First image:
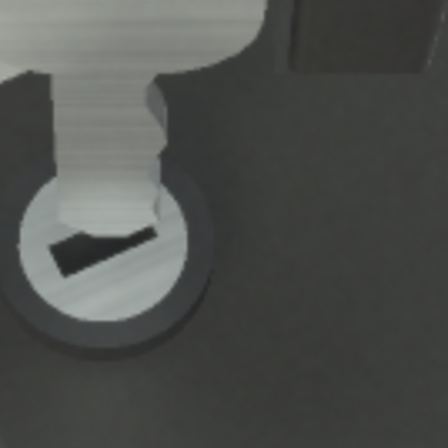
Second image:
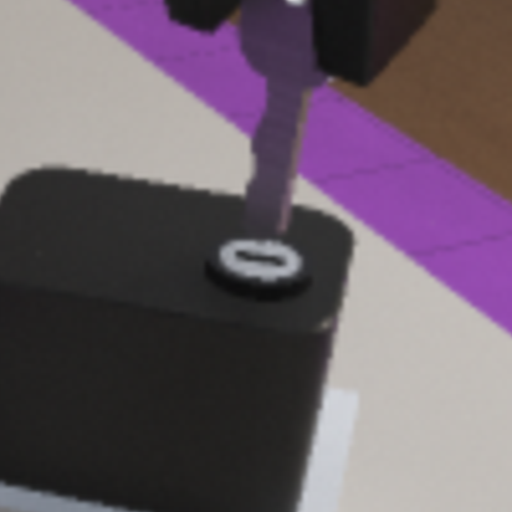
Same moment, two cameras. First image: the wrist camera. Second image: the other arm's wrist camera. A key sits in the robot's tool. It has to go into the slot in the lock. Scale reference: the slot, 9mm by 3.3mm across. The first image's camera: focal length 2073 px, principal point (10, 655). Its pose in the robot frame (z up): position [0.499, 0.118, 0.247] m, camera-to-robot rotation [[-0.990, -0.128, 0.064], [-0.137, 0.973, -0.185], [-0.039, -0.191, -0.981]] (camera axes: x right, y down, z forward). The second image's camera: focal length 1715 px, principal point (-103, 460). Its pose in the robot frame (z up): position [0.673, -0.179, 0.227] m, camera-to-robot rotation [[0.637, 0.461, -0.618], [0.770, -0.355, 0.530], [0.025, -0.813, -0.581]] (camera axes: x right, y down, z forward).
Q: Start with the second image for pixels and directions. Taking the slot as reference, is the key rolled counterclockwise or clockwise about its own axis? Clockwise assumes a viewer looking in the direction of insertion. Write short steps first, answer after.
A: Across its bottom, its midline runs from (253, 236) to (265, 241)
Matched to the slot, that would run from (252, 238) to (266, 240)
So it's rolled about 25° clockwise
So: Clockwise
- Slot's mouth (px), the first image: (103, 241)
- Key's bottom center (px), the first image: (110, 220)
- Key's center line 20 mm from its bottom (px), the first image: (111, 115)
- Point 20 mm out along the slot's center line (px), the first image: (104, 140)
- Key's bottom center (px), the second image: (259, 239)
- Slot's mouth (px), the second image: (260, 258)
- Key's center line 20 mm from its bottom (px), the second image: (277, 136)
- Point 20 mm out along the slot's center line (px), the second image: (277, 157)
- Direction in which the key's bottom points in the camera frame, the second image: [-0.03, 0.81, 0.58]
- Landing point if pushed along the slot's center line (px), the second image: (256, 258)
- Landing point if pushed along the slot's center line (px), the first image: (110, 238)
